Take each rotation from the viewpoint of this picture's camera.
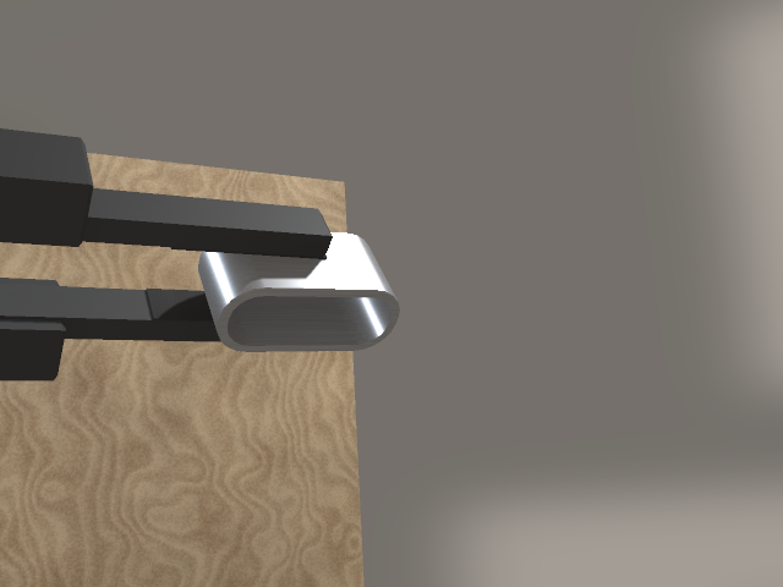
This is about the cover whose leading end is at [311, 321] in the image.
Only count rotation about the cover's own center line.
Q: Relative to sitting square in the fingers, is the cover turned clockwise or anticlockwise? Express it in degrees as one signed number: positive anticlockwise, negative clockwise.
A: 2.0

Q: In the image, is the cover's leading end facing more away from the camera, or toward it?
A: toward
